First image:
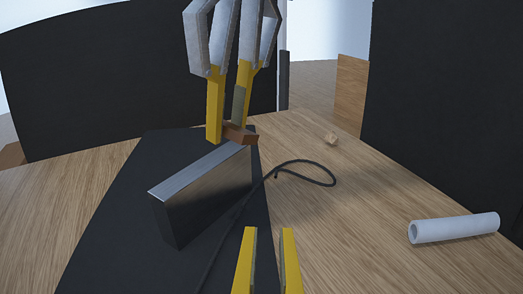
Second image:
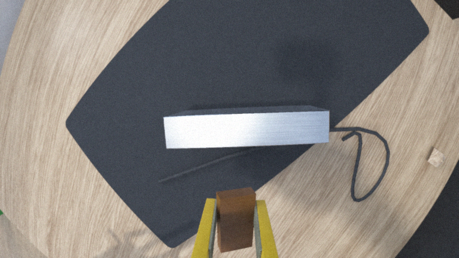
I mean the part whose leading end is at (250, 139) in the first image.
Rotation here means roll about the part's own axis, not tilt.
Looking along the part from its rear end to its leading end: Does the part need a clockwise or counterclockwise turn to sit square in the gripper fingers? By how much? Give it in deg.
18° clockwise

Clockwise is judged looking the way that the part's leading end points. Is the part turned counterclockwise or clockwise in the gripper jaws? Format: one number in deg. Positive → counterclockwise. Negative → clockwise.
+18

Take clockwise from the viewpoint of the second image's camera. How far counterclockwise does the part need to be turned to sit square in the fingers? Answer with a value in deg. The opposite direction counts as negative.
-18

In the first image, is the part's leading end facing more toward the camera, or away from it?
Toward
